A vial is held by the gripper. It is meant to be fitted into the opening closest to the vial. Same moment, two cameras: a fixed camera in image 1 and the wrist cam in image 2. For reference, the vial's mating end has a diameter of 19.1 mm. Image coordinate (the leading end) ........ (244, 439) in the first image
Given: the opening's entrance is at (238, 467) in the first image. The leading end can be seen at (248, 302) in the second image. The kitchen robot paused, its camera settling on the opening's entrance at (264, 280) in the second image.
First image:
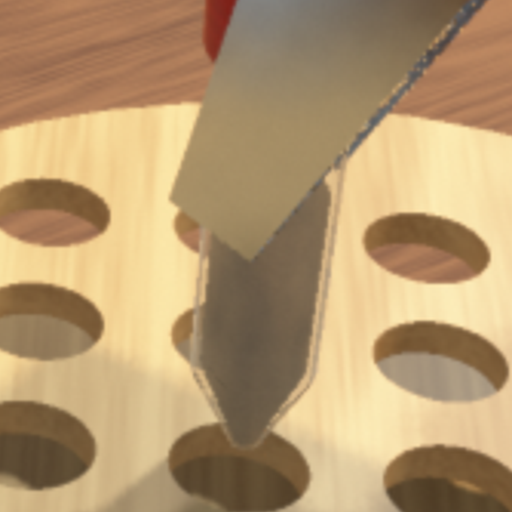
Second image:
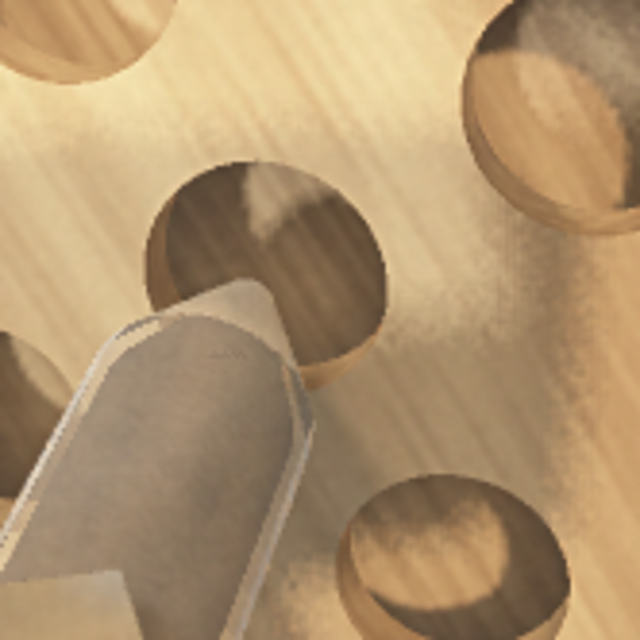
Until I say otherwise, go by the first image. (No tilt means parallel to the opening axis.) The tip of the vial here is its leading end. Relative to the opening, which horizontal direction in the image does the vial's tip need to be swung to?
Left

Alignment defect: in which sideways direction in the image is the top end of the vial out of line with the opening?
Left

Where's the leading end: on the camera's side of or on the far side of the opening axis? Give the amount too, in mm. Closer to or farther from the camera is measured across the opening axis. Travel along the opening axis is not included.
far side, 0.1 mm

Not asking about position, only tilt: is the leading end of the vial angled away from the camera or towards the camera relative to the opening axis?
away
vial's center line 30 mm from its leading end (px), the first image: (260, 303)
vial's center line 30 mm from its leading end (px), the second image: (155, 508)
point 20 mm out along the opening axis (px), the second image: (204, 368)
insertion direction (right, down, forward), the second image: [0.32, -0.46, 0.83]
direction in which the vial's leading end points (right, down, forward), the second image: [0.30, -0.60, 0.74]
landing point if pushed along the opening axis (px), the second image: (263, 279)
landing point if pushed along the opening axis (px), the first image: (239, 466)
